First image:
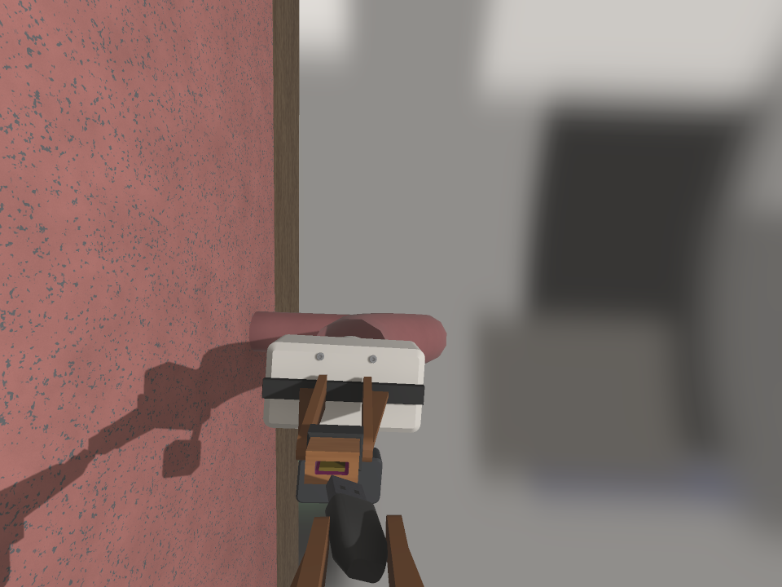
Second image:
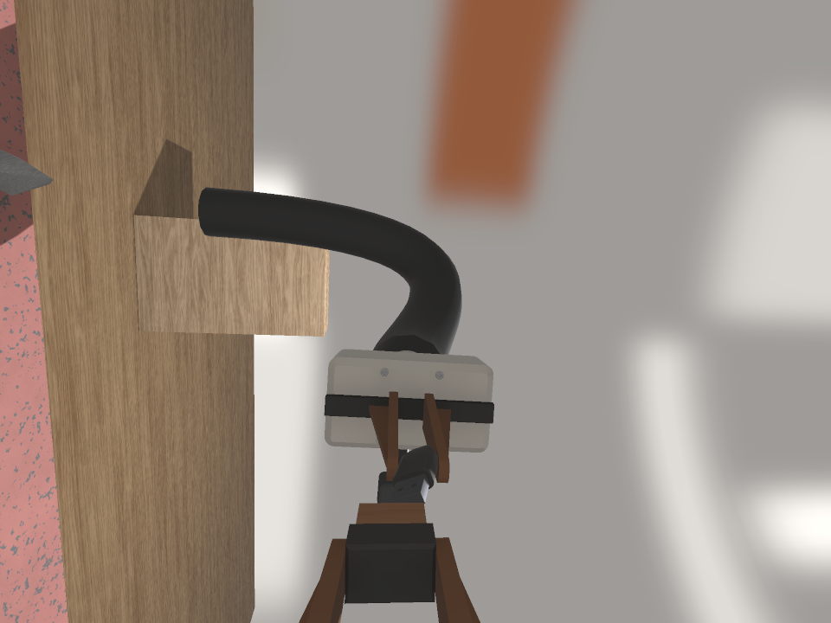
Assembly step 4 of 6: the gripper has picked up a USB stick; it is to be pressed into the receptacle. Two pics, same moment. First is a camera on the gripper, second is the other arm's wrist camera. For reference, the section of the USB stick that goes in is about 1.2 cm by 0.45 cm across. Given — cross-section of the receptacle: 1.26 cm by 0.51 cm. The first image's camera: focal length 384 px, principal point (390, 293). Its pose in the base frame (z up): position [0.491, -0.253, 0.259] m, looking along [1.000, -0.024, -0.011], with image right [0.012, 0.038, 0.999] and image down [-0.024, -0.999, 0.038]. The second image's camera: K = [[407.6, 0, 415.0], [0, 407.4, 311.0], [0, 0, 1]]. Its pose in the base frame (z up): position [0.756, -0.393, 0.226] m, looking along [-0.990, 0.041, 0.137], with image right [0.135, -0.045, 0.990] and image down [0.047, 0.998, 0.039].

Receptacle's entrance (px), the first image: (331, 468)
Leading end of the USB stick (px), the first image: (343, 485)
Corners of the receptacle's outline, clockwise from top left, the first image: (315, 460), (349, 461), (348, 475), (314, 474)
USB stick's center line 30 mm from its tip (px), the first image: (361, 554)
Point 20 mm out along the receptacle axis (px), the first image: (326, 498)
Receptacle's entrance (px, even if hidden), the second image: (391, 522)
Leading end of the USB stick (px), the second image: (406, 502)
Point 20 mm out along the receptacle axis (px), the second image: (391, 491)
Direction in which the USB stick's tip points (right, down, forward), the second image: [-0.17, 0.14, -0.98]
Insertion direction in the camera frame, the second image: [0.05, 0.04, -1.00]
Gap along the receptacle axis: 12.8 mm
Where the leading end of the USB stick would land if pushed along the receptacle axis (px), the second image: (407, 523)
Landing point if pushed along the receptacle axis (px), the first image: (345, 467)
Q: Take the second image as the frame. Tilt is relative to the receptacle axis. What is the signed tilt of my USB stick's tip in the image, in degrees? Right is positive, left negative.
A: -12°
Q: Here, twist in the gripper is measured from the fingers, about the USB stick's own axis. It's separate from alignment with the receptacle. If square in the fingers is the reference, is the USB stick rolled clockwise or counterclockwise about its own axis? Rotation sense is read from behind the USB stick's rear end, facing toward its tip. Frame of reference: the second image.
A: Clockwise
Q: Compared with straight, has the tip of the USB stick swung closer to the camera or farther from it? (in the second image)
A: farther
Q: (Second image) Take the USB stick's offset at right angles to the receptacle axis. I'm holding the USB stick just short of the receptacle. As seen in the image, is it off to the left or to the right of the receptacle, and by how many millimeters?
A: To the right, 5.0 mm
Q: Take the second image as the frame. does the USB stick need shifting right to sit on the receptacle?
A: no
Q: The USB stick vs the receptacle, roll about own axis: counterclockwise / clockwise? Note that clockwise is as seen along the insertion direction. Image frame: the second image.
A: Clockwise
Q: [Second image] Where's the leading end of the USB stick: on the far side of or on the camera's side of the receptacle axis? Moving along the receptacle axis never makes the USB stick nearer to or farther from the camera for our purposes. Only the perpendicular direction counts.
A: Far side
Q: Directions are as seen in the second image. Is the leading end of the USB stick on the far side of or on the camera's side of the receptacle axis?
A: Far side
